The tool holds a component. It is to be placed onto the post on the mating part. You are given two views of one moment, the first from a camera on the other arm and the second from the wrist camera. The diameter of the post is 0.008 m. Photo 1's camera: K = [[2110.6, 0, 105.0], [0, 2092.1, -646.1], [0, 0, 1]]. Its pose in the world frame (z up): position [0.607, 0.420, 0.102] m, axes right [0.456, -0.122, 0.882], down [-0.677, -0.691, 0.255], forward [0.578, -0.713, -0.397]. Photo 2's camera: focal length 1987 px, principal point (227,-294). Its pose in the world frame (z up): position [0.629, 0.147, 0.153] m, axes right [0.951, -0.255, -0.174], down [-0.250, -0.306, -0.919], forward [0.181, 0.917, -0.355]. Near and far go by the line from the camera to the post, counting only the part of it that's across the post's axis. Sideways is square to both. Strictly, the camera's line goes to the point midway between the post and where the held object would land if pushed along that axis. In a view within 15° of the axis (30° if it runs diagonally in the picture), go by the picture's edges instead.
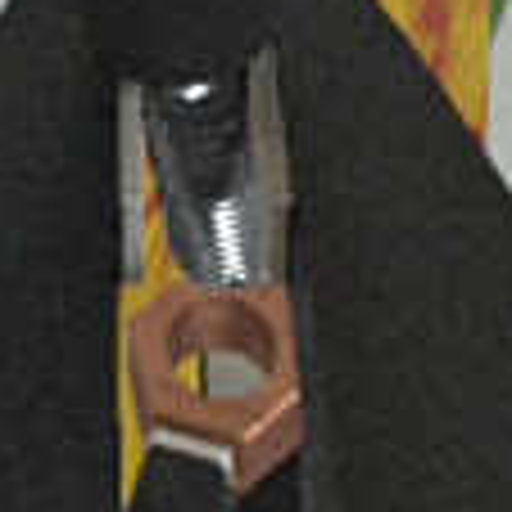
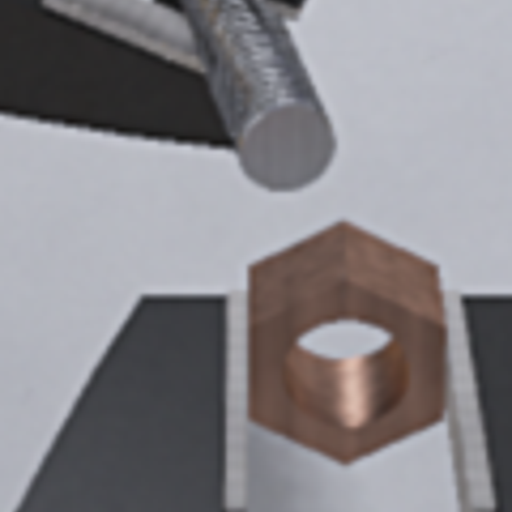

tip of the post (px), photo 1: (226,237)
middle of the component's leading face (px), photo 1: (221,346)
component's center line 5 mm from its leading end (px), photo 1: (219,386)
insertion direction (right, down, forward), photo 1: [-0.12, -0.75, -0.65]
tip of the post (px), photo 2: (287,149)
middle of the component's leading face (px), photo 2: (342,308)
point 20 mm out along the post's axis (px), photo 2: (348,297)
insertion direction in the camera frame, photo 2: [-0.18, -0.28, 0.94]
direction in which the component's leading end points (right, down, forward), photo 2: [0.02, -0.35, 0.94]
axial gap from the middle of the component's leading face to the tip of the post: 18.2 mm
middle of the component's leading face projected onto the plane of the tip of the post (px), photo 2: (288,173)
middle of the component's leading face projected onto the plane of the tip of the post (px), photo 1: (197,230)
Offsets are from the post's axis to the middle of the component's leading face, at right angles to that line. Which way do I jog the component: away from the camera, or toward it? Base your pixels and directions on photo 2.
toward
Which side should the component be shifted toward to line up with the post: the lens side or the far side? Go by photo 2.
the lens side
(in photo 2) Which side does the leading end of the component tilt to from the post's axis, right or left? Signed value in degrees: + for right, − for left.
12
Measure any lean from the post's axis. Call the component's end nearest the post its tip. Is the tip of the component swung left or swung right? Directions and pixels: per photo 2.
It's swung right.
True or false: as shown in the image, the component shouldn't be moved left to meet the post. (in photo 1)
True
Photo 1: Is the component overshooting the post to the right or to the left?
left
